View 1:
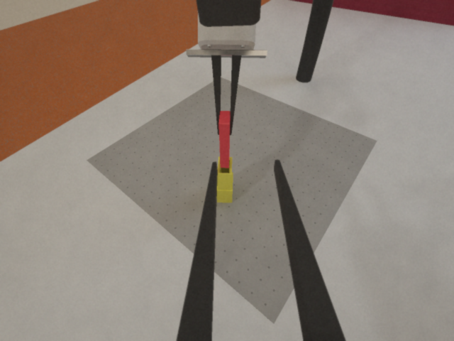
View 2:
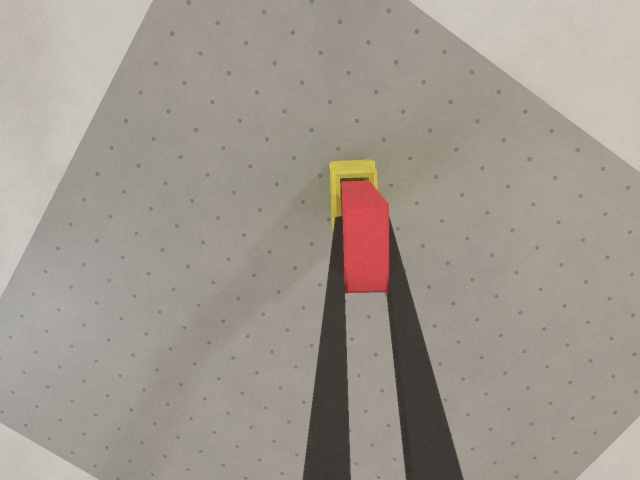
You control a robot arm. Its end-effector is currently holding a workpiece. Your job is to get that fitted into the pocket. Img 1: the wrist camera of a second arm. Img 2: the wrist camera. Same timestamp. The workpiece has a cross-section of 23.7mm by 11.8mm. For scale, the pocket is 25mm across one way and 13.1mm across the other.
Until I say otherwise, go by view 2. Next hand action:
It's lined up and straight, so push it straight in.
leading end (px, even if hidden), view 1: (224, 161)
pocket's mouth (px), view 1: (224, 165)
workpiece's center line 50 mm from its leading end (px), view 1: (224, 133)
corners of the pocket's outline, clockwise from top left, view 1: (220, 158), (229, 158), (229, 172), (219, 171)
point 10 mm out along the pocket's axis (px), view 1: (224, 160)
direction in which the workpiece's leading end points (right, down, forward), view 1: [0.01, 0.63, 0.78]
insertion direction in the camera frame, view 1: [0.01, 0.63, 0.78]
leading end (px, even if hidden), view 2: (355, 208)
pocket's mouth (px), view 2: (355, 205)
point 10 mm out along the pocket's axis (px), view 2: (356, 209)
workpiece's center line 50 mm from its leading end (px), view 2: (361, 231)
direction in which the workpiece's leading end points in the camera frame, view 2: [0.05, -0.22, 0.97]
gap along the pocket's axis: 7 mm
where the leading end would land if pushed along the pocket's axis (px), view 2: (355, 205)
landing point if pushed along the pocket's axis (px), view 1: (224, 165)
